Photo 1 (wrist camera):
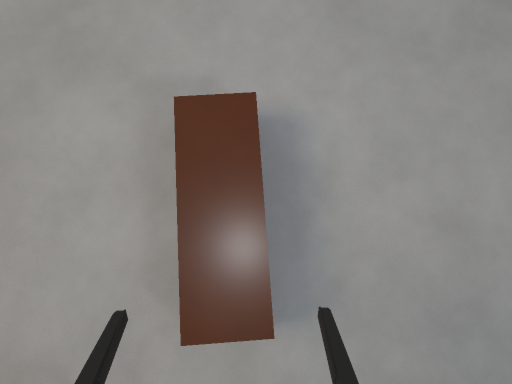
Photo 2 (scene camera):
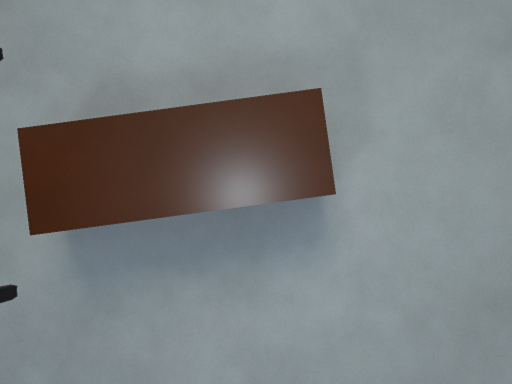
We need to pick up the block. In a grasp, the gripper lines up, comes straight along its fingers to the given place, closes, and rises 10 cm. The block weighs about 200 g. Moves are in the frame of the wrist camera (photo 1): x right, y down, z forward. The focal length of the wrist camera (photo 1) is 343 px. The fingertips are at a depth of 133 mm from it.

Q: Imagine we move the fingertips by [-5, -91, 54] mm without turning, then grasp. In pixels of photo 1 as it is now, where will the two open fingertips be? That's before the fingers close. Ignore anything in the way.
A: [155, 110] and [291, 110]

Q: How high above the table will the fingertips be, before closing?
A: 46 mm

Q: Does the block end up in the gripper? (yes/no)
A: no

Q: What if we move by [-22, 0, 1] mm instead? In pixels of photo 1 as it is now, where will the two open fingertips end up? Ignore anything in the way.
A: [70, 313] and [261, 310]

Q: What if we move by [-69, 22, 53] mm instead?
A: [35, 320] and [173, 318]

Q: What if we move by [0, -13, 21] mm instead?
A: [144, 269] and [309, 266]

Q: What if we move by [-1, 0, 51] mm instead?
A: [161, 280] and [299, 278]
